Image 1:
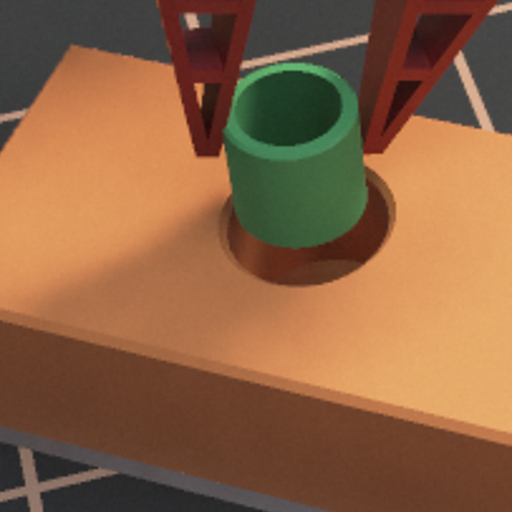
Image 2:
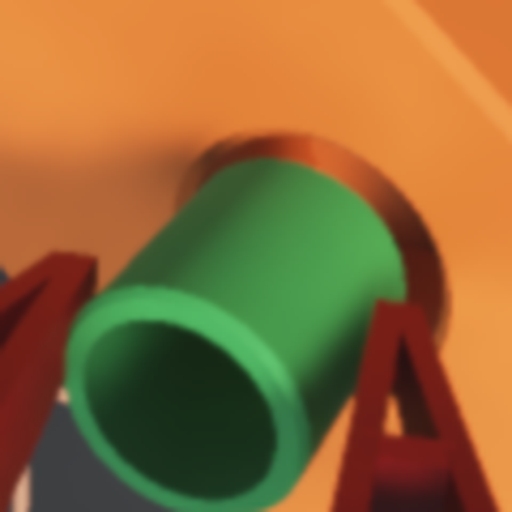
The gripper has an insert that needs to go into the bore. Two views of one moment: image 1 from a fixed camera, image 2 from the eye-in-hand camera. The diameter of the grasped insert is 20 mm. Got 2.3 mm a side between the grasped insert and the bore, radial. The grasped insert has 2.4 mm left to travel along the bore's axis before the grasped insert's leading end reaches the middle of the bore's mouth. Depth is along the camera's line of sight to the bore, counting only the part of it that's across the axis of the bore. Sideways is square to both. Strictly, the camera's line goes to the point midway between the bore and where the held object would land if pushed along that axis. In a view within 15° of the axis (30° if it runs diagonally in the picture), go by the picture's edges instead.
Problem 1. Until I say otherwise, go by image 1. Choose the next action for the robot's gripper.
Swing the insert's rear end 3° left, pivoting on its leading end. Shift the insert 2 mm toward the camera. Then guide it straight in.
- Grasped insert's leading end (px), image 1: (300, 198)
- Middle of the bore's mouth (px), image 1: (307, 219)
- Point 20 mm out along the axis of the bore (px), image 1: (287, 125)
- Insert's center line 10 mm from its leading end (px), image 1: (294, 151)
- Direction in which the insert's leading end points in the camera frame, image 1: [0.03, 0.63, 0.78]
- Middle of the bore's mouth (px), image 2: (306, 269)
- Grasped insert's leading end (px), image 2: (293, 264)
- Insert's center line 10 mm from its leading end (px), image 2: (236, 336)
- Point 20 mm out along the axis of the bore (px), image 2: (175, 419)
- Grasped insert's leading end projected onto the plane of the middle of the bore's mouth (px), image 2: (306, 249)
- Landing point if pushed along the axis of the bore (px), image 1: (302, 209)
